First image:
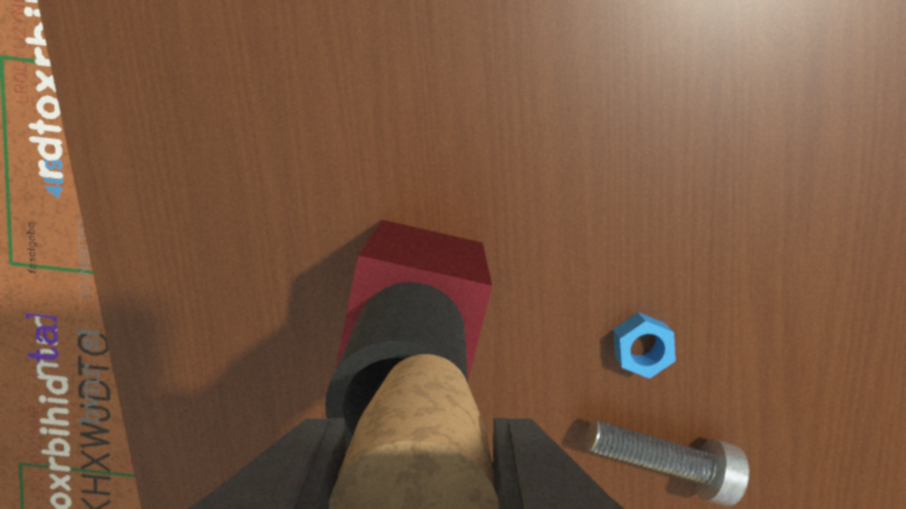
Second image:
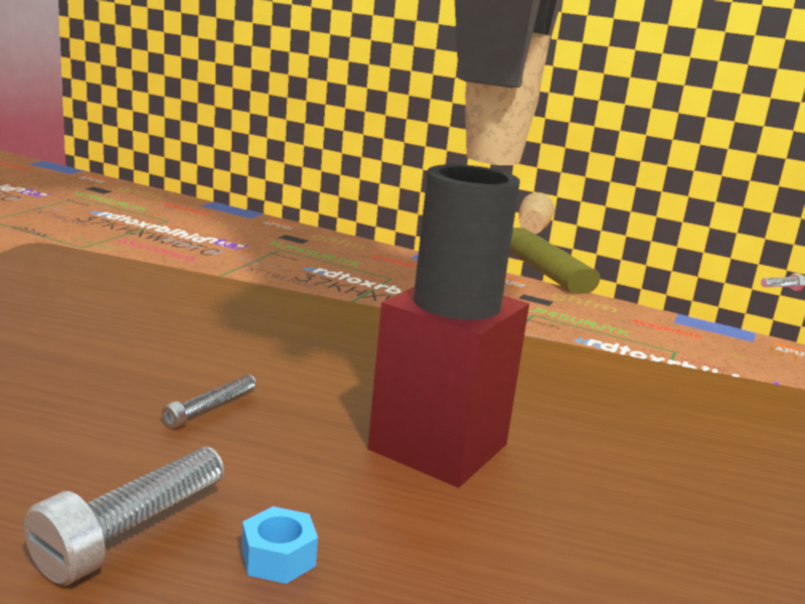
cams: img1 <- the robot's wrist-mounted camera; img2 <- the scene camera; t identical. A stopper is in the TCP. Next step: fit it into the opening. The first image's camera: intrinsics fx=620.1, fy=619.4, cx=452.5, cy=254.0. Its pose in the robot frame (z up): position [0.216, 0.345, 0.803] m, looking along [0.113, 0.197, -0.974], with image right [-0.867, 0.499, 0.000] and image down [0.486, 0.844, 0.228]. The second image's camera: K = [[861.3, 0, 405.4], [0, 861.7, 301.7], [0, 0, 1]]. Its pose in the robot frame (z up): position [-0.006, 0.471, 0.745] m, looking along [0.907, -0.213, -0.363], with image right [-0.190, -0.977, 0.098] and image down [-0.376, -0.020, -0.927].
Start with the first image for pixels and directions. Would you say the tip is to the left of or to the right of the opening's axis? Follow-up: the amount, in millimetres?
Right, 5 mm
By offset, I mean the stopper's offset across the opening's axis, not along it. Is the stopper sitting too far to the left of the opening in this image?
No
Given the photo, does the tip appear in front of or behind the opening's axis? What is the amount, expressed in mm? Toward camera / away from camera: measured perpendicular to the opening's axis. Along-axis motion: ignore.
In front, 8 mm
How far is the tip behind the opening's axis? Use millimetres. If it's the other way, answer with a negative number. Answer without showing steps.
-8
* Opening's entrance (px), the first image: (397, 408)
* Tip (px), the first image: (426, 394)
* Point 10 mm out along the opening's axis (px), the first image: (392, 432)
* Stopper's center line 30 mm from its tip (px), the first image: (417, 485)
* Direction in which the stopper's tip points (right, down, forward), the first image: [0.00, -0.23, 0.97]
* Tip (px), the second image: (492, 158)
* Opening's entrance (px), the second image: (473, 175)
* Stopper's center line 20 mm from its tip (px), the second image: (501, 93)
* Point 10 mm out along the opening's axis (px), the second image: (477, 144)
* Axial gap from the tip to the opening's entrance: 7 mm
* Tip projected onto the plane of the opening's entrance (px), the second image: (489, 182)
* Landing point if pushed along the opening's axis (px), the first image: (427, 378)
